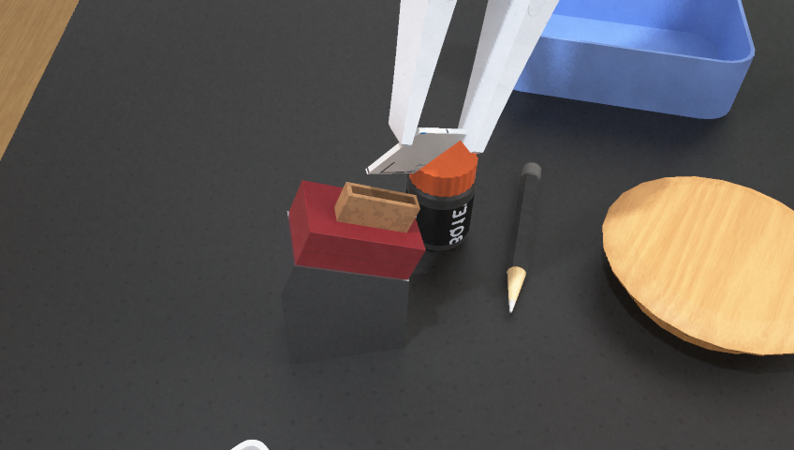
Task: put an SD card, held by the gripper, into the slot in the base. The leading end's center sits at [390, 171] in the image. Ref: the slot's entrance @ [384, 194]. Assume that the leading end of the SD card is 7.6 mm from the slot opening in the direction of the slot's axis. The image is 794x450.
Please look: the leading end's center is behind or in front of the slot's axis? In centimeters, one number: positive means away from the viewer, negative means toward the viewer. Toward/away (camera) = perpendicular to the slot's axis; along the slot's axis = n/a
0.49
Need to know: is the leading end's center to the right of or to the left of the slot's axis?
Left
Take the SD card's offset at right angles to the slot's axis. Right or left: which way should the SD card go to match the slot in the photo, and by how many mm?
Right, 1.9 mm
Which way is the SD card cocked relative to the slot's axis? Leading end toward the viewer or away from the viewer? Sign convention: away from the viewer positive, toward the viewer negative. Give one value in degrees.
12.8
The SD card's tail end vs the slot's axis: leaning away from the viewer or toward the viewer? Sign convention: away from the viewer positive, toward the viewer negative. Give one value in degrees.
-12.8
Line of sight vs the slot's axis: 55.3°
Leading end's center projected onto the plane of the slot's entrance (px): [382, 186]
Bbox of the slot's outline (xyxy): [351, 184, 416, 204]
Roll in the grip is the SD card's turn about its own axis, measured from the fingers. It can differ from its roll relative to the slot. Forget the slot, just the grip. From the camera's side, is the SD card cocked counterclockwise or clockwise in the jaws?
counterclockwise
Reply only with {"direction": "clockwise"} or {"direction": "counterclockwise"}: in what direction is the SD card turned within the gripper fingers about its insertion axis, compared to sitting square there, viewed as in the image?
{"direction": "counterclockwise"}
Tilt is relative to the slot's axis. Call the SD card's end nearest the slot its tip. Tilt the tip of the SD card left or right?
Right
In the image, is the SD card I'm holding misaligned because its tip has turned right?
No
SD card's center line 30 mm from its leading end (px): [440, 133]
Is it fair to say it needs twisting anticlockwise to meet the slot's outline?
No
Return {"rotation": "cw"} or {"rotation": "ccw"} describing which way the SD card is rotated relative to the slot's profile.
{"rotation": "ccw"}
